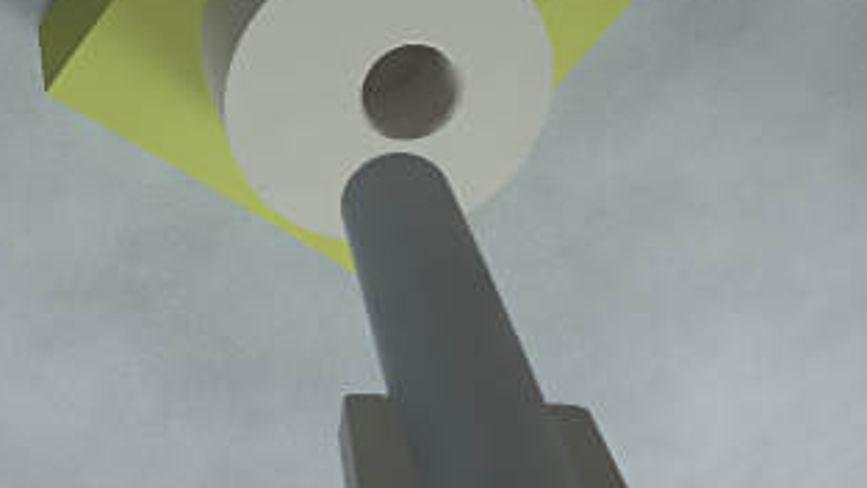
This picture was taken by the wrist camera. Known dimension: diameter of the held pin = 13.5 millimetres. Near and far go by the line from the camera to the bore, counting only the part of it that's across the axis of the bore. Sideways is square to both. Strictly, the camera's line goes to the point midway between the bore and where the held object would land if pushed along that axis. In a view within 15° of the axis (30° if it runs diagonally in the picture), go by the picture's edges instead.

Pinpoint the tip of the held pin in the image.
(396, 205)
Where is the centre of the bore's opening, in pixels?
(411, 91)
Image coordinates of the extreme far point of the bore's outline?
(432, 128)
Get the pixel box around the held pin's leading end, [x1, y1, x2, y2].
[340, 152, 452, 255]
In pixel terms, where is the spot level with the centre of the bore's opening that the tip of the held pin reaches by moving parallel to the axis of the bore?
(340, 100)
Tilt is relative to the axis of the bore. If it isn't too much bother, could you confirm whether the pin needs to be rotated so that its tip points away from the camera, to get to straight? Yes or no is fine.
No
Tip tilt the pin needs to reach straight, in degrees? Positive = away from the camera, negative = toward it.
-9°
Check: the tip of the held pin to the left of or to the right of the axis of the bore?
left
